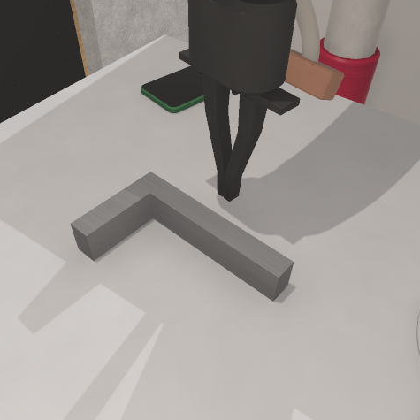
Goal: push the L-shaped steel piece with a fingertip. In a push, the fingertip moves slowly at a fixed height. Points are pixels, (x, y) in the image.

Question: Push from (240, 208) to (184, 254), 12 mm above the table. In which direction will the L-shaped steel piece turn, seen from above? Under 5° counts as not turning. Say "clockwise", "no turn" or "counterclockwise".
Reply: clockwise
